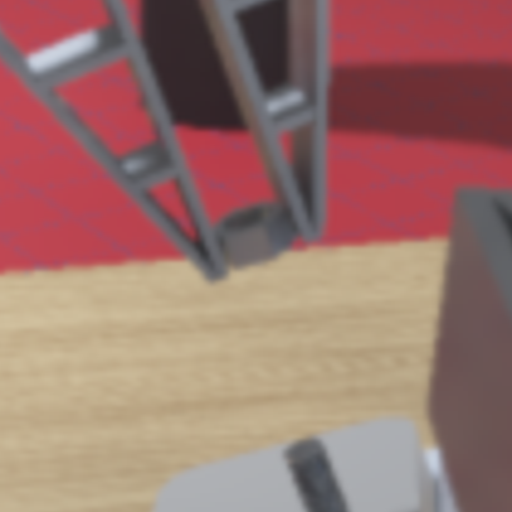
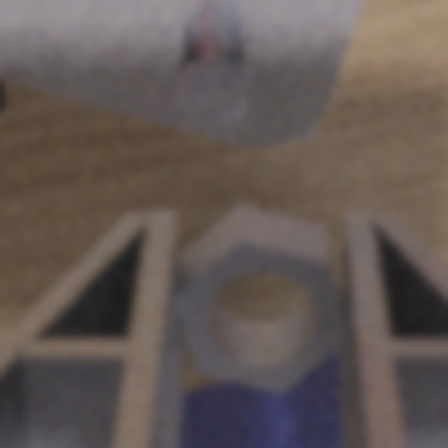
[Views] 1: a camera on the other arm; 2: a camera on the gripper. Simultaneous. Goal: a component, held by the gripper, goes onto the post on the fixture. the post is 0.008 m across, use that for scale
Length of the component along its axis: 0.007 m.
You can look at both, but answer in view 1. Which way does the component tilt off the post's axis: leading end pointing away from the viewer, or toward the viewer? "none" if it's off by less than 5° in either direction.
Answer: none
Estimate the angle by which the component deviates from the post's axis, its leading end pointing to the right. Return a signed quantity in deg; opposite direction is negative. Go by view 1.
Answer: -1
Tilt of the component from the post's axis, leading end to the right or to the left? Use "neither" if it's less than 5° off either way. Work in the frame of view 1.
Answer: neither
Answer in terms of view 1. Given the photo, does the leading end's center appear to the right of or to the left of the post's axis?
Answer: right
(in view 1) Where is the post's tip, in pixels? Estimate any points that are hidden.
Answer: [302, 447]
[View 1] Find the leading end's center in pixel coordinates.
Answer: [258, 251]
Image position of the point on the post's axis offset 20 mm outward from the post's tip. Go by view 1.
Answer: [267, 357]
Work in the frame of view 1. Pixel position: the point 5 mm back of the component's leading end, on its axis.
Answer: [249, 227]
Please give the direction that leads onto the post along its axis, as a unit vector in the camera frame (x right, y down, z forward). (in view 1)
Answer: [0.37, 0.85, 0.38]
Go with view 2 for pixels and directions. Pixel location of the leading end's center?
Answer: [260, 278]
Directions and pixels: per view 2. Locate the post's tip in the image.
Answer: [211, 95]
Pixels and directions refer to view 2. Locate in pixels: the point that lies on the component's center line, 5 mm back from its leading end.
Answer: [261, 308]
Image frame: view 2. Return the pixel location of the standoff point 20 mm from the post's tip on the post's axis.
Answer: [205, 173]
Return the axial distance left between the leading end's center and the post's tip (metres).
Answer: 0.0401
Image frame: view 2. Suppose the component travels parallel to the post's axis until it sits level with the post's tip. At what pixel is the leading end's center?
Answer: [261, 98]
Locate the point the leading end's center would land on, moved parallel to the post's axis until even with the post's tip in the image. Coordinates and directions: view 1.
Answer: [329, 437]
